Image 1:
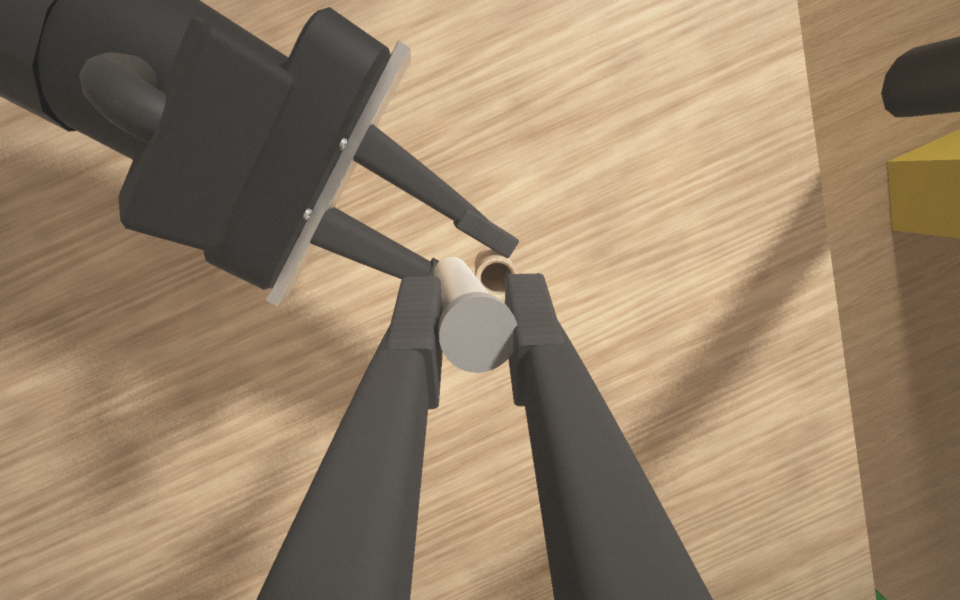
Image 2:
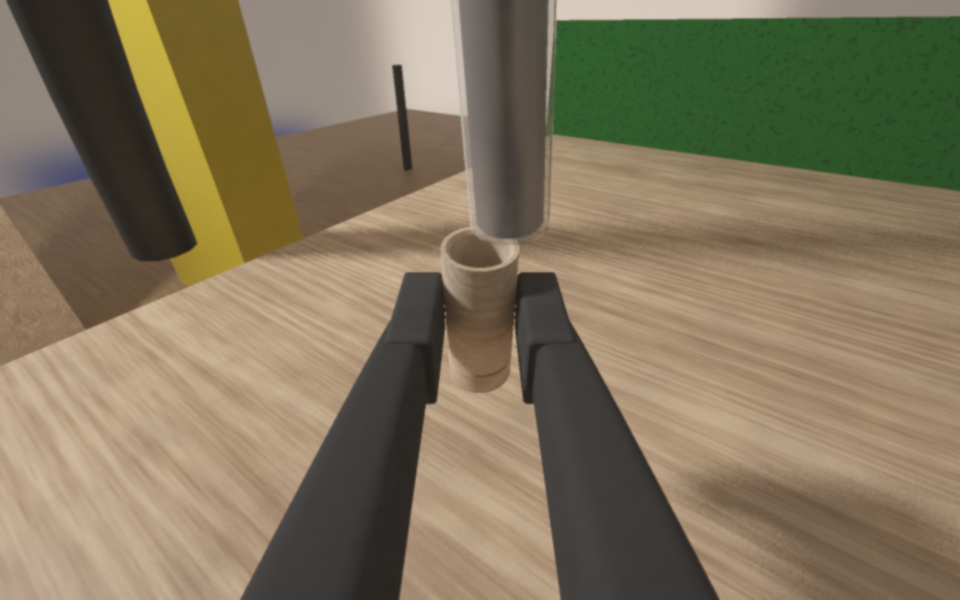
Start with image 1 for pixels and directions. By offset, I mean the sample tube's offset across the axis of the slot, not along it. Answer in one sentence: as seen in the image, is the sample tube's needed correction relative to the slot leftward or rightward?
Its needed correction is rightward.

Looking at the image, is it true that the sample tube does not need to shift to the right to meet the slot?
No

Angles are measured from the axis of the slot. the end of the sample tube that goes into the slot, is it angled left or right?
left

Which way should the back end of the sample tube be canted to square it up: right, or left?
It should be canted left.

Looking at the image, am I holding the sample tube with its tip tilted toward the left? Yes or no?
Yes

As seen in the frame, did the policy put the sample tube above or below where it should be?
Above
